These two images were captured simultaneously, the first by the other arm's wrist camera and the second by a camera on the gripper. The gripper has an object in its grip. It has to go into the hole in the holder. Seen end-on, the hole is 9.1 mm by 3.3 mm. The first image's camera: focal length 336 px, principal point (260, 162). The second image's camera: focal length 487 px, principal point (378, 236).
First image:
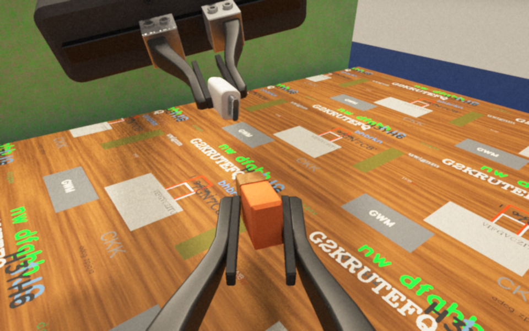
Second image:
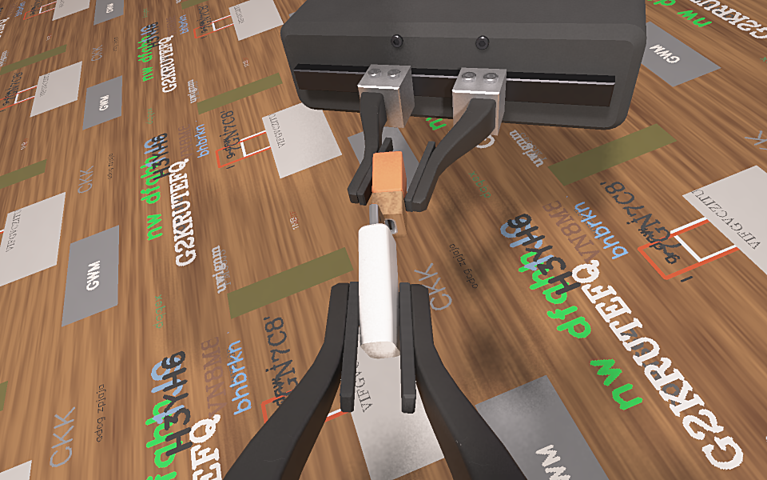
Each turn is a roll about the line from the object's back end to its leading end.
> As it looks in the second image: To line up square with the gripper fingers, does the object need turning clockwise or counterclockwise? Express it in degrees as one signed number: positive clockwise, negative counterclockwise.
15.7
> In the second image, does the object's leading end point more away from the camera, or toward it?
Away
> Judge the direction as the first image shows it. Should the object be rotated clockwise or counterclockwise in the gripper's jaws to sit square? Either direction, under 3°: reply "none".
Counterclockwise
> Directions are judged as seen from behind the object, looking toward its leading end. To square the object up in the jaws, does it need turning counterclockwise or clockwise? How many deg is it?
Clockwise, 15.7°
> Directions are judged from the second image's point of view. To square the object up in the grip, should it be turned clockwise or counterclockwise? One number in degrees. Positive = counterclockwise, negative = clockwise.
-15.7
